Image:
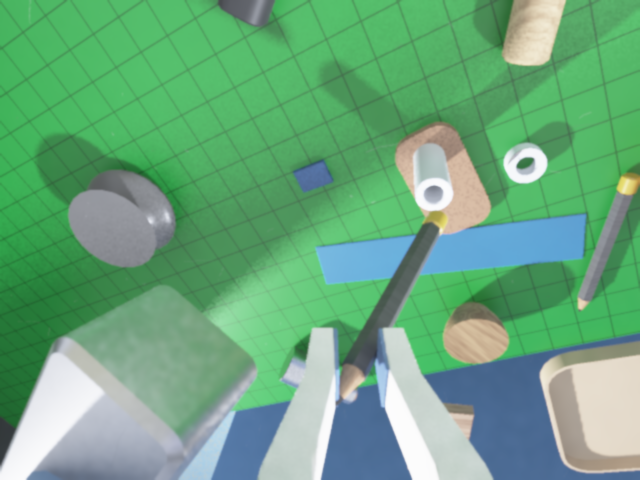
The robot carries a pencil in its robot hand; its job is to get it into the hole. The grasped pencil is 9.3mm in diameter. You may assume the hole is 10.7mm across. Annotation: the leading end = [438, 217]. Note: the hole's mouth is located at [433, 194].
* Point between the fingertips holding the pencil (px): [356, 346]
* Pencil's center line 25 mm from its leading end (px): [420, 250]
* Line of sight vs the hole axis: 27°
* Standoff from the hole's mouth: 23.7 mm
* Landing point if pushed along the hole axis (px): [435, 193]
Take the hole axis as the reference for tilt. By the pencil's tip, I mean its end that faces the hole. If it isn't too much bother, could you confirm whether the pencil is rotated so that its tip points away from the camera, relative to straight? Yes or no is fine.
No
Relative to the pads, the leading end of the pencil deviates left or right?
Right
